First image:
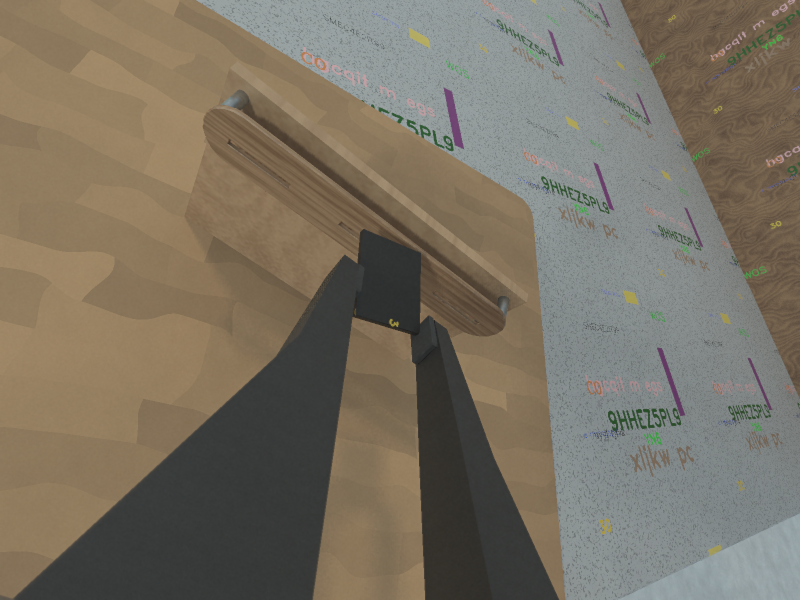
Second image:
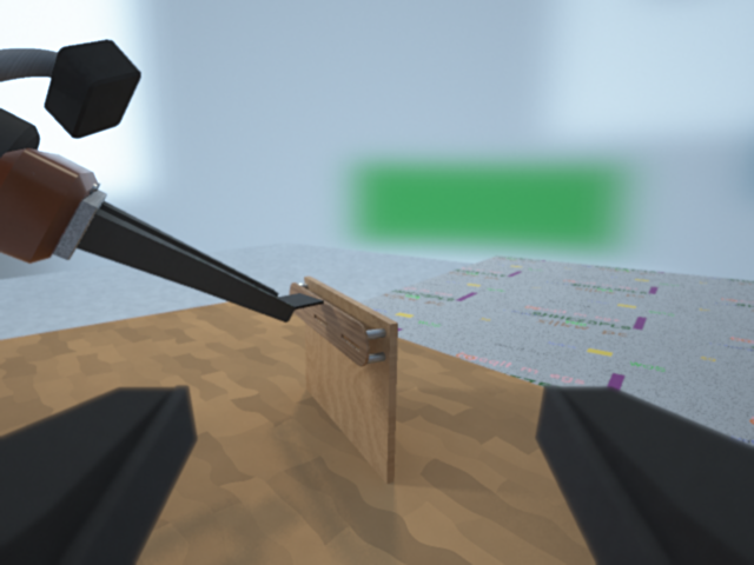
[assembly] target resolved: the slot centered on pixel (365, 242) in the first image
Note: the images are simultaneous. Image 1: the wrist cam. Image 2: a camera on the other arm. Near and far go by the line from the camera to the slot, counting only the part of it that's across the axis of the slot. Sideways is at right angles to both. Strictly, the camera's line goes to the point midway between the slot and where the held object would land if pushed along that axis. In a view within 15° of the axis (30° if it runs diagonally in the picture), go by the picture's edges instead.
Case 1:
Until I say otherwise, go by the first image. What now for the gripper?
Tilt the held memory card's back end 19 degrees to the left and 4 degrees nearer to the camera, pivoting on its leading end. Shift the held memory card 8.3 mm to the left and 15.2 mm further from the camera. Then slide it straight in.
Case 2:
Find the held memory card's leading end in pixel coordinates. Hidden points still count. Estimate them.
[391, 242]
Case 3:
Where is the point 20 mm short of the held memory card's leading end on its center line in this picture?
[389, 292]
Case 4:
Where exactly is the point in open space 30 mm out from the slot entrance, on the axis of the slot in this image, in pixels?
[334, 301]
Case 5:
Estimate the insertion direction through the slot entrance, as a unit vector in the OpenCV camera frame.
[0.31, -0.75, 0.58]
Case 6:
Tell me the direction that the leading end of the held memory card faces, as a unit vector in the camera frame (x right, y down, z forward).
[0.03, -0.89, 0.46]
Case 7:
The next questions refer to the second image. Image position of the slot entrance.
[320, 320]
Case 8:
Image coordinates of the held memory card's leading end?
[311, 298]
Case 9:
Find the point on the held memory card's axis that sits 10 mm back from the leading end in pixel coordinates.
[298, 300]
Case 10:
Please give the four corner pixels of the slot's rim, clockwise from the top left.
[314, 314], [327, 323], [327, 327], [314, 317]
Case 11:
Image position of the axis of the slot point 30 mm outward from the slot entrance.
[275, 326]
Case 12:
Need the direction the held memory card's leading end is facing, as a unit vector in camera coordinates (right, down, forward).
[0.69, -0.13, 0.71]
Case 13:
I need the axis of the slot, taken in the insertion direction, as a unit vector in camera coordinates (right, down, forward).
[0.89, -0.08, 0.45]
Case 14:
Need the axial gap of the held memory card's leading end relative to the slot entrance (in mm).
7.5
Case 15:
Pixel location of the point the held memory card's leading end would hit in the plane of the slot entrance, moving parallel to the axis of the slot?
[322, 297]
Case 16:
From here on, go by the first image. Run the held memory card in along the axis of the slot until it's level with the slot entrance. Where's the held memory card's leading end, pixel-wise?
[398, 228]
